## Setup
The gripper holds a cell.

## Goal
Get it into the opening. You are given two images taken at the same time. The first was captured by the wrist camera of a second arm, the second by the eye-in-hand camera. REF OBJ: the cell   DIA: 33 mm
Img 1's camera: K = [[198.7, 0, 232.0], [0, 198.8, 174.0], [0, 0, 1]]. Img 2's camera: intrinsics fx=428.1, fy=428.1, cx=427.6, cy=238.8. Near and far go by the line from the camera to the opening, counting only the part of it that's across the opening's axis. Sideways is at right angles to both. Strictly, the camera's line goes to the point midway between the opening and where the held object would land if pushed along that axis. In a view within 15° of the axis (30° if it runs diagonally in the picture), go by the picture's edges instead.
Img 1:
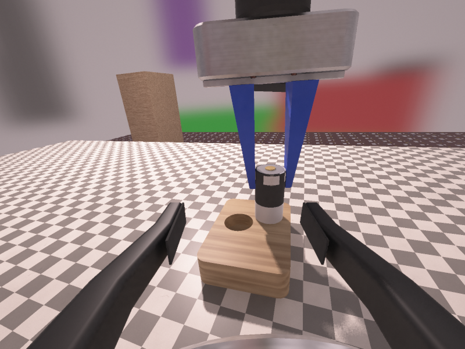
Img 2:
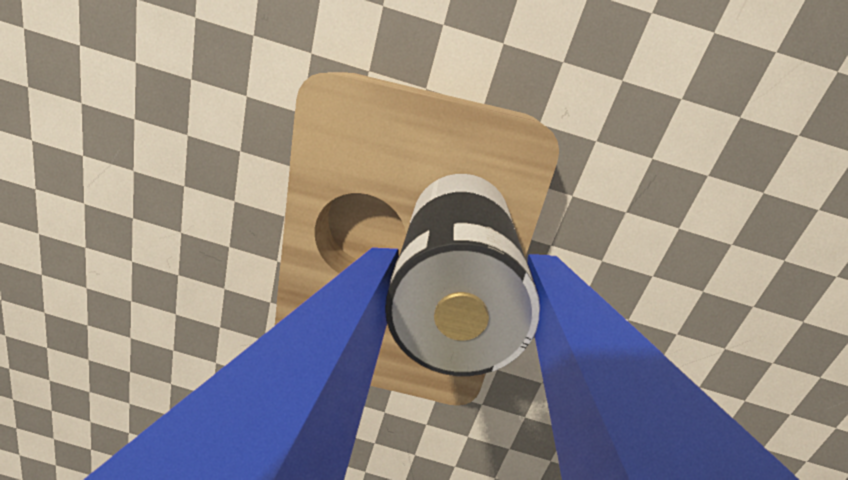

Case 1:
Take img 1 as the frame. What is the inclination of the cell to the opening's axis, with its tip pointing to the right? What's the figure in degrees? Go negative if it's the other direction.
-1.3
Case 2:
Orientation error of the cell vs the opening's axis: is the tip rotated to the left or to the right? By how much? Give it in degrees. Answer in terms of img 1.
Left, 1.3°
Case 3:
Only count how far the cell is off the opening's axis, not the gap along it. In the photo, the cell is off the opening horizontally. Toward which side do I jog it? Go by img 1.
The left side
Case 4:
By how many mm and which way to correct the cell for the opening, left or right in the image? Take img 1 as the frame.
35.8 mm left
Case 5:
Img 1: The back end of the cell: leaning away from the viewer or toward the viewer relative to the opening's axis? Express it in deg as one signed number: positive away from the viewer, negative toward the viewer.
-0.4
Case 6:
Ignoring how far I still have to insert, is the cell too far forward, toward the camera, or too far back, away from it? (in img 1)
It's too far back.
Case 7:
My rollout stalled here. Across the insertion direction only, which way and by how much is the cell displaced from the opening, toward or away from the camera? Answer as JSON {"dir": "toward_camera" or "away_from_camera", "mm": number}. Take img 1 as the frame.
{"dir": "away_from_camera", "mm": 9.9}
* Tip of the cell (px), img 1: (268, 215)
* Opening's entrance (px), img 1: (238, 221)
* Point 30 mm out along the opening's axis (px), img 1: (237, 199)
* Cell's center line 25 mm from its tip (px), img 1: (269, 197)
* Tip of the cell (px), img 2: (460, 220)
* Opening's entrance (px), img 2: (360, 238)
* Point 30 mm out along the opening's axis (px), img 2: (336, 274)
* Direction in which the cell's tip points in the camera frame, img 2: [0.07, -0.37, 0.93]
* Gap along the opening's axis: 1.4 mm
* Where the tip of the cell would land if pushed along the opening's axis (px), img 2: (460, 219)
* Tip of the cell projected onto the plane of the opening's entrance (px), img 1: (268, 216)
